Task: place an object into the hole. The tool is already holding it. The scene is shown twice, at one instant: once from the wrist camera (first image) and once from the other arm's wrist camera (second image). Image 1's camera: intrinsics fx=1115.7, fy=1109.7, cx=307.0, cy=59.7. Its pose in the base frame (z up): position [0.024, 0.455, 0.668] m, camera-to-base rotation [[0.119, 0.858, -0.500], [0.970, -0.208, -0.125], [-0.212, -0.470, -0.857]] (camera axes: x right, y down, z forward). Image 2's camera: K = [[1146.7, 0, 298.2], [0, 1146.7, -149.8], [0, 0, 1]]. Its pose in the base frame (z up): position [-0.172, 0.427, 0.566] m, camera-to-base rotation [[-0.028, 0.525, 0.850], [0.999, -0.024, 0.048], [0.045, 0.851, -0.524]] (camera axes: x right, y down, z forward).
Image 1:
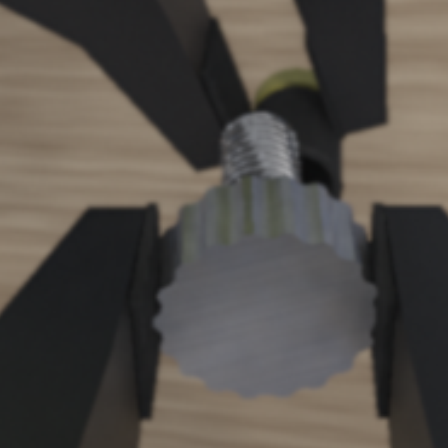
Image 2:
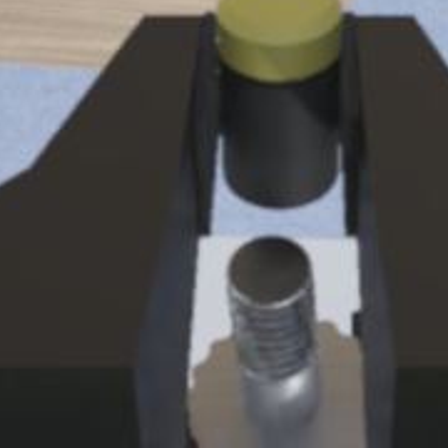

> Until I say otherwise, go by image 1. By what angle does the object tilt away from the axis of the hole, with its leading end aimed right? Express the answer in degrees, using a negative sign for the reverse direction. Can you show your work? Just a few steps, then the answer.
Leading end at [258, 142]
30 mm back along its center line: [267, 303]
If it were straight, that would be at [243, 290]
The difference has a component of 24.2 px right
At about 9.34 px/mm, that's 24.2 / 9.34 = 2.6 mm
Its back end leans asin(2.6 / 30) = 5° that way, so its leading end points left
Answer: -5

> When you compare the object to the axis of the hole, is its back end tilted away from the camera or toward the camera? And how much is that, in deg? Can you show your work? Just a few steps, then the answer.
If it were straight, the object would be seen about 32° from end-on
It's seen about 35° from end-on
Its back end leans 35 - 32 = 3° away from the camera, so its leading end points toward the camera
Answer: 3 degrees away

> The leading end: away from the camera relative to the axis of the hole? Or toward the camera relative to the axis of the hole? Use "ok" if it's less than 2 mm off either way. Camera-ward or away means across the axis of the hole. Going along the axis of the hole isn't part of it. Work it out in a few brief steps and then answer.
Image 1: leading end at [258, 142], hole at [293, 188]
Image 2: leading end at [268, 267], hole at [280, 170]
Let g be the gap along the axis, d the offset away from image 1's camera, and s the offset to the right in image 1
s ≈ -5.1 mm
In image 1 it looks -5.8 mm out along the axis: 0.56 g + 0.82 d + 0.02 s = -5.8
In image 2 it looks 10.3 mm out along the axis: 0.75 g - 0.62 d - 0.23 s = 10.3
Solving: g = 4.1 mm, d = -9.8 mm
Answer: toward
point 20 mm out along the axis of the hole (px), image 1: [289, 281]
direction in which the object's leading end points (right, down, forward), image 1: [-0.07, -0.52, 0.85]
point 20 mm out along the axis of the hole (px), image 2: [282, 296]
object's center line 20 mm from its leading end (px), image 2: [281, 381]
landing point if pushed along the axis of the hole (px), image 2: [268, 239]
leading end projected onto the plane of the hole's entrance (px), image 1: [260, 126]
